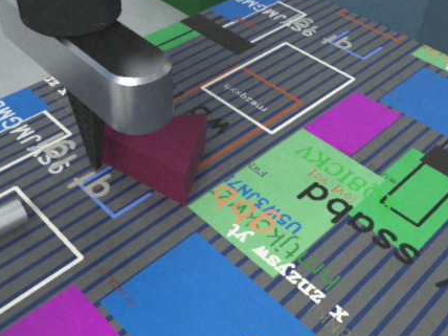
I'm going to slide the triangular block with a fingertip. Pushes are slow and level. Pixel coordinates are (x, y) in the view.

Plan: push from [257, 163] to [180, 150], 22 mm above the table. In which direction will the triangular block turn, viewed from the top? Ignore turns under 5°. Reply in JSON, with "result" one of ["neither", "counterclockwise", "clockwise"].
{"result": "neither"}
